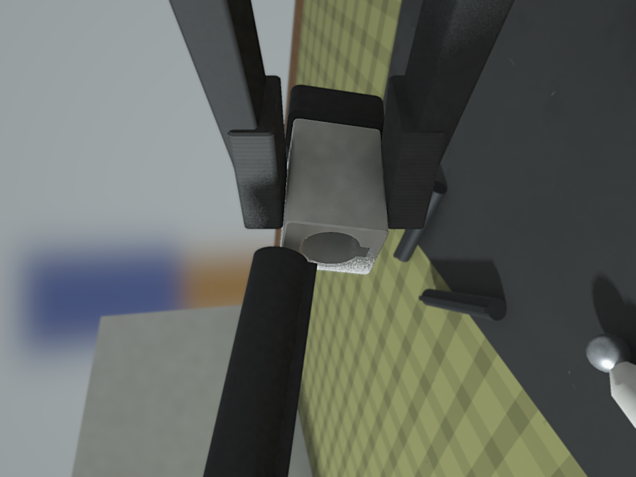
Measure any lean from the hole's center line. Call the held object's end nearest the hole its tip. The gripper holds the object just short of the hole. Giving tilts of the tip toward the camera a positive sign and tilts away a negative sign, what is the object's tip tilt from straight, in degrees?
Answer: +3°

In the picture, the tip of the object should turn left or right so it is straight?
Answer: left

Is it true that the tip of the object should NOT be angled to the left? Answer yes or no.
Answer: no

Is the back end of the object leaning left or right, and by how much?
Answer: Left, 5°

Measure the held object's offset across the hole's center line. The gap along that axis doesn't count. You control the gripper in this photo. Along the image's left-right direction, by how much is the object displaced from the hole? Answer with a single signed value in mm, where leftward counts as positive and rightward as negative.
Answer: +11.6 mm

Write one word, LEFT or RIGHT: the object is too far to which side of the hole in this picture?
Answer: LEFT

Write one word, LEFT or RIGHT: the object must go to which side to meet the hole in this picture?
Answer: RIGHT
